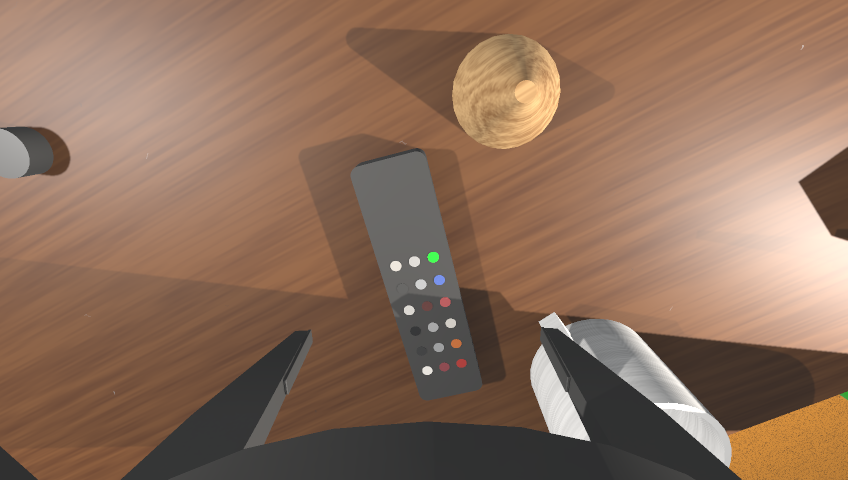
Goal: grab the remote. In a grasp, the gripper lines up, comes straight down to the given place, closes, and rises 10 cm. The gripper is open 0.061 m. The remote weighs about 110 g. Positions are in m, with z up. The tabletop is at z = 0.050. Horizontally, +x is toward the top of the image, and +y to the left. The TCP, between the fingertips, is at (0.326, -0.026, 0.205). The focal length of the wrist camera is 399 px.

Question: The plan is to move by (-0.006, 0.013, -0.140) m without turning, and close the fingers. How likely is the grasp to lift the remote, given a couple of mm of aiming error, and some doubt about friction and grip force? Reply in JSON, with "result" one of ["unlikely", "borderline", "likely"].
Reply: {"result": "likely"}

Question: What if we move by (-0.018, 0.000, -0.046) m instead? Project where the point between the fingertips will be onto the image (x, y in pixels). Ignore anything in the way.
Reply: (425, 310)

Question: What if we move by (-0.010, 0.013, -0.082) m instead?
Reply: (397, 257)

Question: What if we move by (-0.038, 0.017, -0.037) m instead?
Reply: (382, 366)

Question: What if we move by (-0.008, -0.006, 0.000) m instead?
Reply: (449, 361)

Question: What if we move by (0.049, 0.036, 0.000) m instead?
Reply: (270, 145)

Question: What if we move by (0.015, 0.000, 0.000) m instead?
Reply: (426, 283)

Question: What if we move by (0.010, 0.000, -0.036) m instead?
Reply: (425, 252)
